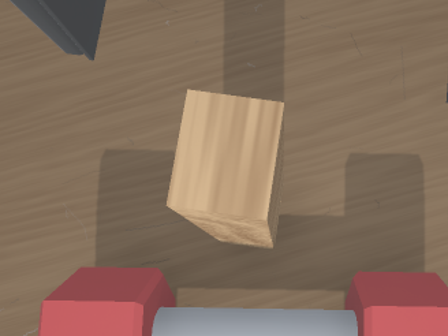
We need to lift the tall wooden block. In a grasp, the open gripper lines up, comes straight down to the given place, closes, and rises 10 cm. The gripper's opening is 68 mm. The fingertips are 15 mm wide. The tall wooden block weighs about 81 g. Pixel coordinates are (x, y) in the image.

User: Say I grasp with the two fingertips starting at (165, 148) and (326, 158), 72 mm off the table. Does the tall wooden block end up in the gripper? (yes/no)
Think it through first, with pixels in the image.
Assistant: Way in: clear.
The fingers overlap it by 35 mm from their tips.
Width at the pads: 33 mm
Once gripped, the pads press on it head-on.
Weight: about 81 g
Center of mass: (243, 193), 15 mm horizontally from the middle of where it's gripped
The pads can hold that.
Answer: yes
